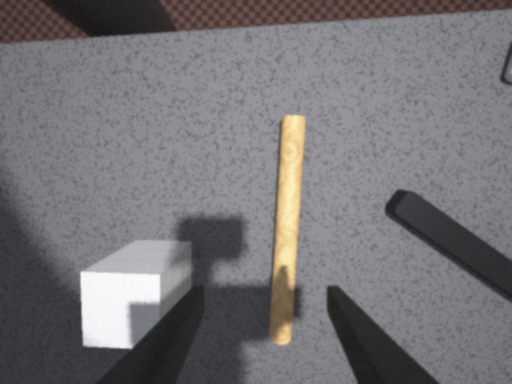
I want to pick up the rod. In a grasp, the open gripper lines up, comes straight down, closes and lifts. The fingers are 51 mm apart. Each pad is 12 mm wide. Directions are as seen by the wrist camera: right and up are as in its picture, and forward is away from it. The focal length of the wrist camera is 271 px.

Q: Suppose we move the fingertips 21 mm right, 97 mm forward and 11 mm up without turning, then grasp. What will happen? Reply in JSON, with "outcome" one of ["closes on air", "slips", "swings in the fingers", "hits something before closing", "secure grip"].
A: {"outcome": "closes on air"}

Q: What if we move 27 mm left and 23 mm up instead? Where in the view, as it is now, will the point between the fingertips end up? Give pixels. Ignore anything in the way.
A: (200, 242)

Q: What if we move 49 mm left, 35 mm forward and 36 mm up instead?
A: (174, 207)

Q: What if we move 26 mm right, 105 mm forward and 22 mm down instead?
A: (292, 273)

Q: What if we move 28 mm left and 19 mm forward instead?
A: (205, 283)

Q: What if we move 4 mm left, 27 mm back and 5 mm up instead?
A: (254, 315)

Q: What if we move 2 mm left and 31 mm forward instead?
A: (259, 275)

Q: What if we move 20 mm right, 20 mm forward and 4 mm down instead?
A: (304, 291)
